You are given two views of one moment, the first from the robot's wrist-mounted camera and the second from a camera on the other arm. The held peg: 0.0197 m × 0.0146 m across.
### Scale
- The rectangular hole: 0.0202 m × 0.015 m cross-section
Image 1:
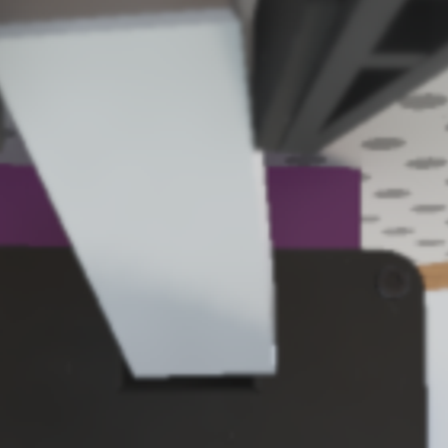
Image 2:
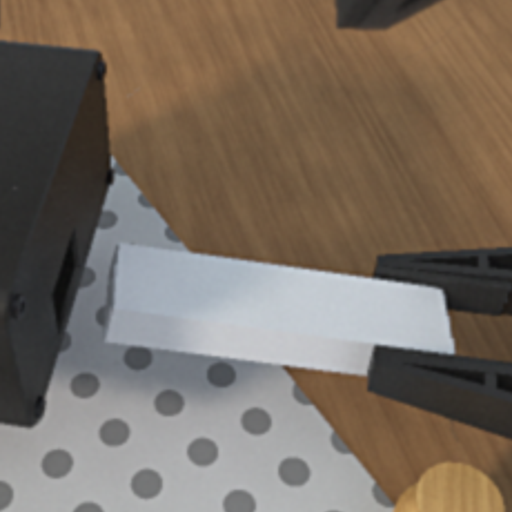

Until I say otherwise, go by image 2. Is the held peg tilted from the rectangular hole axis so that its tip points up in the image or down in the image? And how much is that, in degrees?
0.1 degrees up

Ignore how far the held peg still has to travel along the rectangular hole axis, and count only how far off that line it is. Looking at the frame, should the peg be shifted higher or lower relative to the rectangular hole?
Higher

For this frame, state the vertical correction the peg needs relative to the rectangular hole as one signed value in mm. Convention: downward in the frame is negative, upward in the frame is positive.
+1.3 mm

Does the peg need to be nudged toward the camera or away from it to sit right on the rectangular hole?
Away from it

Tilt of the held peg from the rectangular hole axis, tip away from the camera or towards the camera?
towards

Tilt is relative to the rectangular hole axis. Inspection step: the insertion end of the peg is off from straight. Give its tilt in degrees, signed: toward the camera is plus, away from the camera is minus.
14.6°

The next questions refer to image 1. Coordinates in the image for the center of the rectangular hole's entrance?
(189, 336)

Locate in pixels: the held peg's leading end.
(204, 327)

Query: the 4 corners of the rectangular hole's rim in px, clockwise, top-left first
(123, 287), (255, 288), (255, 386), (122, 385)

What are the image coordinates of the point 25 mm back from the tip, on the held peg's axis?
(187, 258)

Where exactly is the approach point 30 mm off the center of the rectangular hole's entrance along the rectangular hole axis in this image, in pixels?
(201, 305)

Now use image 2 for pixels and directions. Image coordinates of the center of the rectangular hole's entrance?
(66, 280)

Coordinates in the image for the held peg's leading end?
(109, 291)

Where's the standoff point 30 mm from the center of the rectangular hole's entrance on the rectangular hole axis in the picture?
(185, 296)

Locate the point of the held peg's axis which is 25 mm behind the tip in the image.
(208, 305)

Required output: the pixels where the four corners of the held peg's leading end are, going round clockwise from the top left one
(115, 246), (110, 307), (102, 337), (108, 277)

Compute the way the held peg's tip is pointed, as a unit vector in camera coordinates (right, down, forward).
[-0.98, -0.15, -0.12]

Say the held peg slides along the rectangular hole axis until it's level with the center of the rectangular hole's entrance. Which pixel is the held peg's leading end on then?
(65, 285)

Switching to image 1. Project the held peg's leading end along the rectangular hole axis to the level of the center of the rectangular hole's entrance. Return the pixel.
(199, 337)
